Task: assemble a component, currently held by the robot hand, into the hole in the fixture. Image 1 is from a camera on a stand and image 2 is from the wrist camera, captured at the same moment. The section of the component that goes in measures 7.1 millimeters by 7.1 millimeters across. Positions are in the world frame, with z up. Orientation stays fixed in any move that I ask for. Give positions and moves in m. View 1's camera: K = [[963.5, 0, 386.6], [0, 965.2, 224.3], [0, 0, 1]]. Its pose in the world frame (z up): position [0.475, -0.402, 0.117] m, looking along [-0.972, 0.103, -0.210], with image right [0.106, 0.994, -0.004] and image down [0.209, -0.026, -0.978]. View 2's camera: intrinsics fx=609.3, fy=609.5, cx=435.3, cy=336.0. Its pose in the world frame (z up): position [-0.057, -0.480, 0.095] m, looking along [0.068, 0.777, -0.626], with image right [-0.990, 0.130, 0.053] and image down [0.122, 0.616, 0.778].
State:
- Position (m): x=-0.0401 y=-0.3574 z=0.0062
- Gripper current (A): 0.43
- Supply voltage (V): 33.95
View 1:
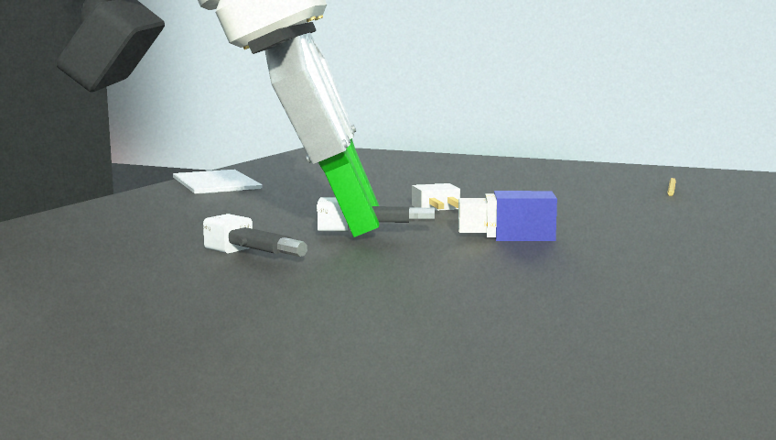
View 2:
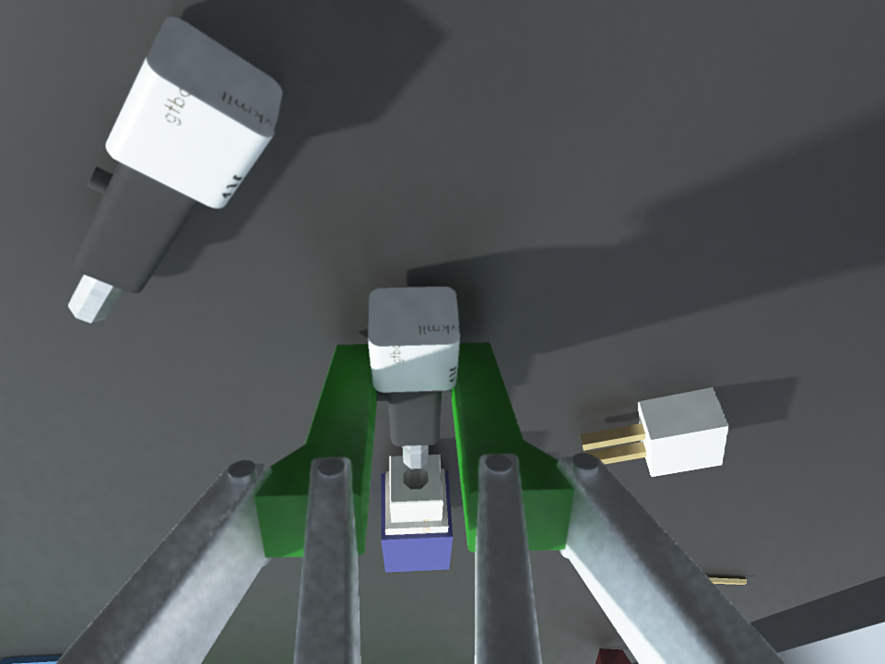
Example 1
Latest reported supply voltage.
33.95 V

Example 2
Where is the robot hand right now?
x=-0.0401 y=-0.3574 z=0.0062
